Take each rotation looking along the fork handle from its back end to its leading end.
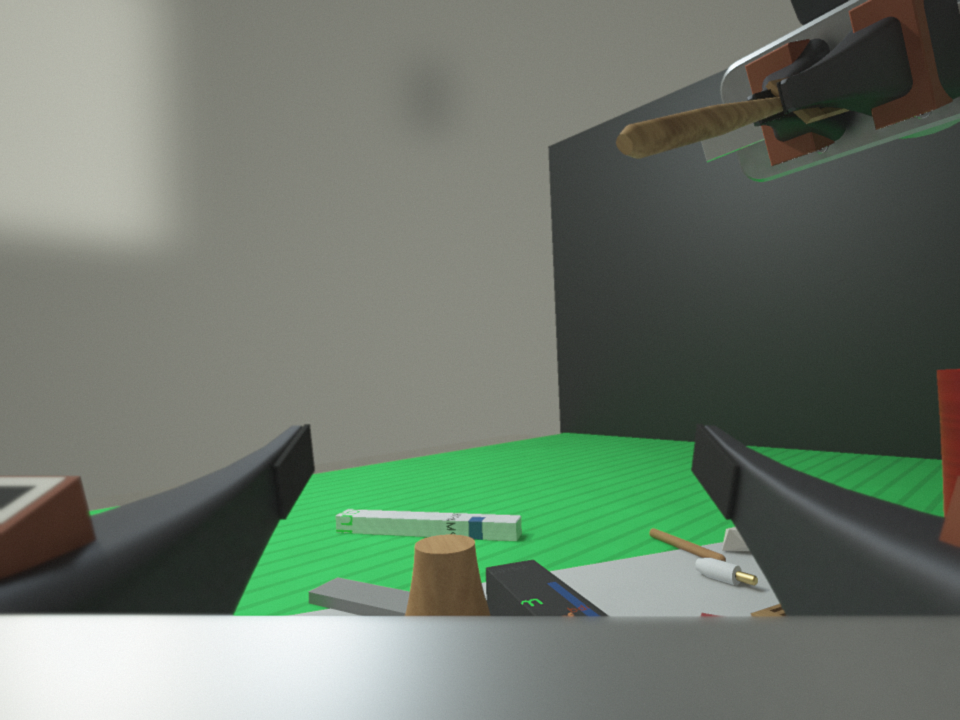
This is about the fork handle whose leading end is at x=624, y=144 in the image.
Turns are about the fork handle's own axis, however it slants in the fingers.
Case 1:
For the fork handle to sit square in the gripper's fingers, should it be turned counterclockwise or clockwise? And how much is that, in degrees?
Counterclockwise, 30 deg
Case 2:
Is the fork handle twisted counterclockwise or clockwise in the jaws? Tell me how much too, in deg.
Clockwise, 30 deg
